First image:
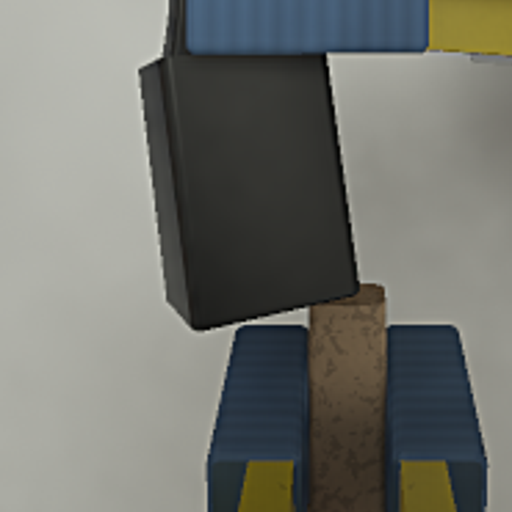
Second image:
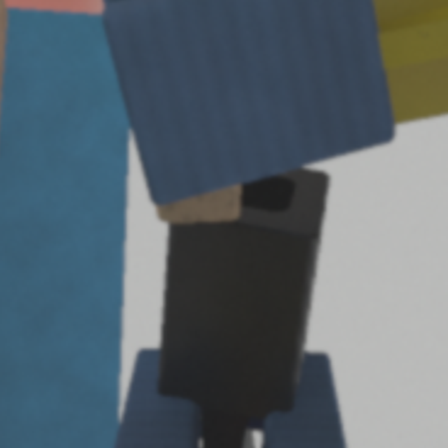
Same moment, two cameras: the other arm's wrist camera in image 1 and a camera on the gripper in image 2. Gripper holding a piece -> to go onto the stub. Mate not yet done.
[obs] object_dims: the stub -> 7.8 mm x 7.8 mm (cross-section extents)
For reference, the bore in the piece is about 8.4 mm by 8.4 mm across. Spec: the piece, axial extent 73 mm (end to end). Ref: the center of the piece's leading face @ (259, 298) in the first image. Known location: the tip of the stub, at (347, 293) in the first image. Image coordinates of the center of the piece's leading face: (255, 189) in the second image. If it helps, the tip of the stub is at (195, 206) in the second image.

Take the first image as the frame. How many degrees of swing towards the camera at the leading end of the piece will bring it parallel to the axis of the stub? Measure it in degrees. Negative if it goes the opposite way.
-3
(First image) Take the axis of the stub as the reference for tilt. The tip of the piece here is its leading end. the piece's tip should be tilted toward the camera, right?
no
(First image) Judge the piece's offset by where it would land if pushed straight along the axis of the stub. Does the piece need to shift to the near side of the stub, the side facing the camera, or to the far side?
far
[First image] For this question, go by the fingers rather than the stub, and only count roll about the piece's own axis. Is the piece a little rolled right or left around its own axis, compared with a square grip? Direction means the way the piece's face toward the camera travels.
Right
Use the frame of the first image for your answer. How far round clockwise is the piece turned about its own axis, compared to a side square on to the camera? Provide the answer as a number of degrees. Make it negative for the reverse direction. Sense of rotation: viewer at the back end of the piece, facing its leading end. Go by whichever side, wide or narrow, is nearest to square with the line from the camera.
-13
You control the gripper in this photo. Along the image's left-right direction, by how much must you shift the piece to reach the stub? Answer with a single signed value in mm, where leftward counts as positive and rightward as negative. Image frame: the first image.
-8.7 mm
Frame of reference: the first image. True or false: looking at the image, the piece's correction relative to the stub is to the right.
True
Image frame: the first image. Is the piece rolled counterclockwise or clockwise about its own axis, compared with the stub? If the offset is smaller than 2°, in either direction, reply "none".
Counterclockwise
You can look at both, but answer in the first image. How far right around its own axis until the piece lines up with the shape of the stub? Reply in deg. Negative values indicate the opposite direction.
-20
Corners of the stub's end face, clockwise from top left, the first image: (310, 283), (383, 283), (386, 304), (307, 304)
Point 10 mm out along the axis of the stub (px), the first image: (347, 197)
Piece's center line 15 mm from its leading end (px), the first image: (239, 141)
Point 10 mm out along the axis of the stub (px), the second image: (194, 300)
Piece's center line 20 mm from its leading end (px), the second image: (238, 339)
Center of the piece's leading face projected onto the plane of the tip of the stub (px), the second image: (255, 175)
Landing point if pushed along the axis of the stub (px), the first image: (259, 315)
